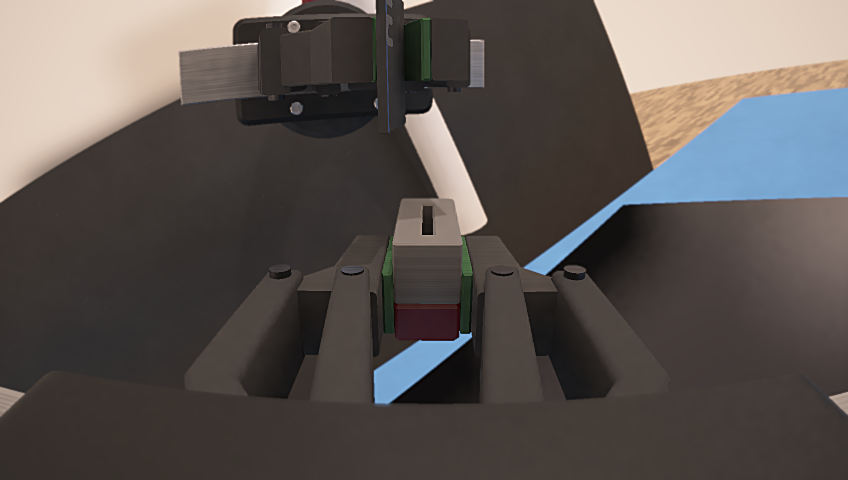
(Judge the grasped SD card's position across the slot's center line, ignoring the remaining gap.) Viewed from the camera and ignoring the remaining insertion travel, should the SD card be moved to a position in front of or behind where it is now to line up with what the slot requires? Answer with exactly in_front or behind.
in_front
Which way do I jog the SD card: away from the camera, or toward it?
toward
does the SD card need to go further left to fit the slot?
no
